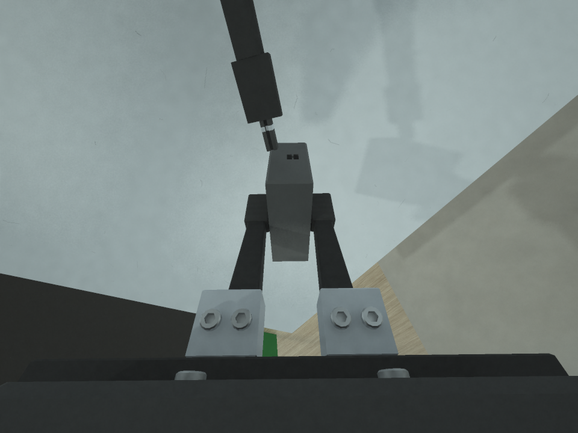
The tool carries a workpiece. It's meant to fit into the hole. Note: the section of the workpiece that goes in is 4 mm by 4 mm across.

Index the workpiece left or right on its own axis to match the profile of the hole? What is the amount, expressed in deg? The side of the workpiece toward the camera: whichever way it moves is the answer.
Unclear from this view: probably between 7 degrees left and 37 degrees right. I'd look again from closer, or from another side.
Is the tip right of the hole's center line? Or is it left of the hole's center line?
Left
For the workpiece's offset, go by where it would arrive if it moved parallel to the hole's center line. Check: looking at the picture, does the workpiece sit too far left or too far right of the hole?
Too far left
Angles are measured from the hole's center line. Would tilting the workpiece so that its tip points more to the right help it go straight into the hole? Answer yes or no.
no
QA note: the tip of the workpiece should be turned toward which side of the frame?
Left
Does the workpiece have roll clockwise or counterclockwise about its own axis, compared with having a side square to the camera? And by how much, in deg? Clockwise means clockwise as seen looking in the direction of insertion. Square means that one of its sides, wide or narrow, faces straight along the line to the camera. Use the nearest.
Unclear from this view: somewhere between 50 degrees clockwise and 5 degrees clockwise. A closer look or another angle would help.
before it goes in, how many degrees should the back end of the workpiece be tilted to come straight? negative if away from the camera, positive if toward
+11°
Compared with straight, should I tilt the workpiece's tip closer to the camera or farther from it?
Farther from the camera.
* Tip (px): (272, 149)
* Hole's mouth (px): (292, 156)
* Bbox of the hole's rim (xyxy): [286, 154, 298, 159]
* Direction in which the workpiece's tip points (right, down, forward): [0.21, 0.86, 0.47]
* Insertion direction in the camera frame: [0.01, 0.77, 0.64]
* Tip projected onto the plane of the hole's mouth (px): (273, 157)
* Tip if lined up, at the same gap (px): (292, 148)
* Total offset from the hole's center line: 0.0075 m
